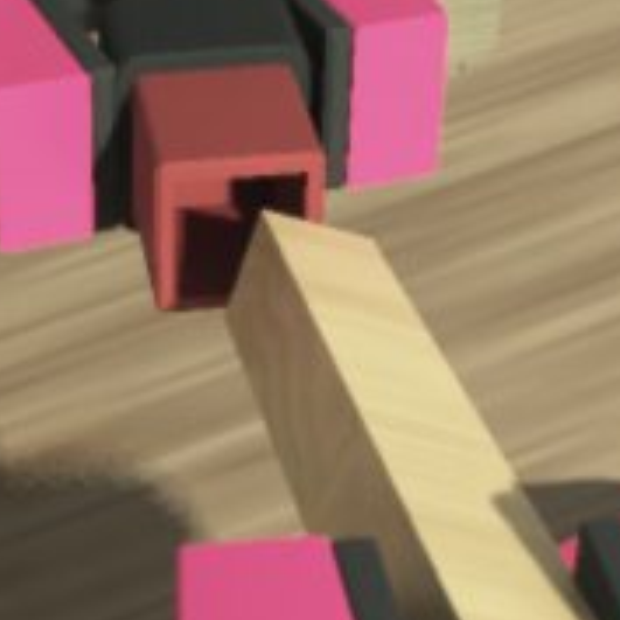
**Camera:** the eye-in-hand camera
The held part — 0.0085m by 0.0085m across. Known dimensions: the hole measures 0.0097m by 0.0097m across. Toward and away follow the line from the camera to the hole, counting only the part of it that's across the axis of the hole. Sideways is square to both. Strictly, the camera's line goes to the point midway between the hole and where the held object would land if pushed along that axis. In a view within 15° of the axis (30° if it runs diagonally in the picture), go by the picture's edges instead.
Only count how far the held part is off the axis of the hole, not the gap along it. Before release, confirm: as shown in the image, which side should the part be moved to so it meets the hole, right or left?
Left
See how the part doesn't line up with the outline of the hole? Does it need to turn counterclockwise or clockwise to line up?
counterclockwise
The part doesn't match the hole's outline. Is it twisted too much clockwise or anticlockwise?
clockwise
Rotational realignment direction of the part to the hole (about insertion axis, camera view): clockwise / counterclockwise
counterclockwise
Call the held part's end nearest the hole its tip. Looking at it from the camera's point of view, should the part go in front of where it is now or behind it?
front
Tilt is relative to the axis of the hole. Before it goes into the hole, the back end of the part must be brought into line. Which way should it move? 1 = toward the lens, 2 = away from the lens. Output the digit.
2
